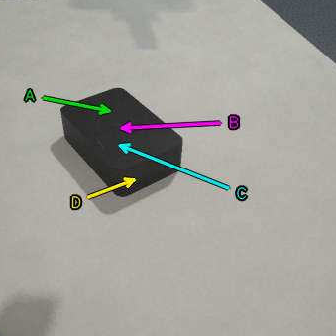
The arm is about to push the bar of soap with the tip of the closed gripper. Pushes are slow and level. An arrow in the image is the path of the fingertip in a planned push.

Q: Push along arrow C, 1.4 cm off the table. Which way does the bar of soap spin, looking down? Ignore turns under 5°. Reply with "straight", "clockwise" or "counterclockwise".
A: clockwise
